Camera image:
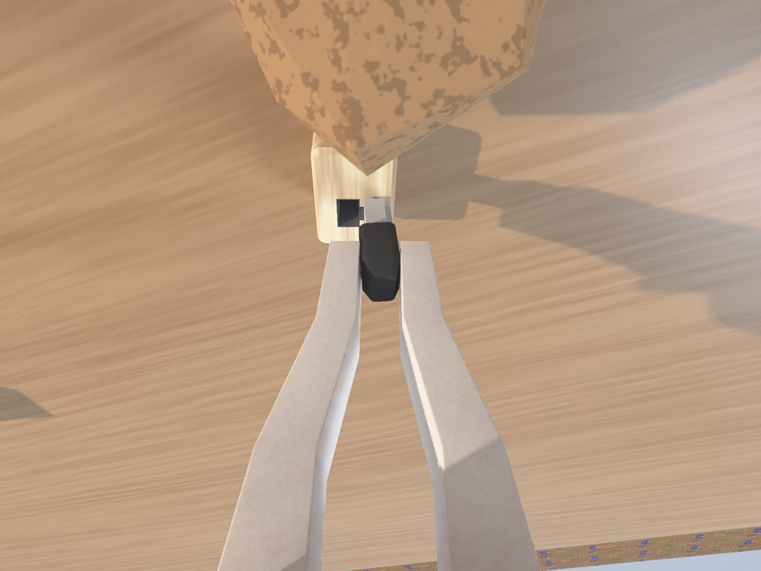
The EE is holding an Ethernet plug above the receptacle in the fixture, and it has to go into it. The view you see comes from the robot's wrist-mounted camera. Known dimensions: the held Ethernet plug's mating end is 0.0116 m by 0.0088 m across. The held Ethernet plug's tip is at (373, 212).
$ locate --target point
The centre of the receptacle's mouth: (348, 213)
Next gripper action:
Swing the Ethernet plug's tail end 3 deg left and 3 deg away from the camera, pivoting on its tip. Shift the Ethernet plug 9 mm left and 3 mm away from the camera. Then push it straight in.
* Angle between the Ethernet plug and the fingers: 6 deg
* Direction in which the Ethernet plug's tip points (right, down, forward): [-0.08, -0.73, 0.68]
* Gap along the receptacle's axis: 2 mm
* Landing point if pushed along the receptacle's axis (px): (373, 207)
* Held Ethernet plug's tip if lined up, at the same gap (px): (348, 217)
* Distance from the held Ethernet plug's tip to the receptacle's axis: 9 mm
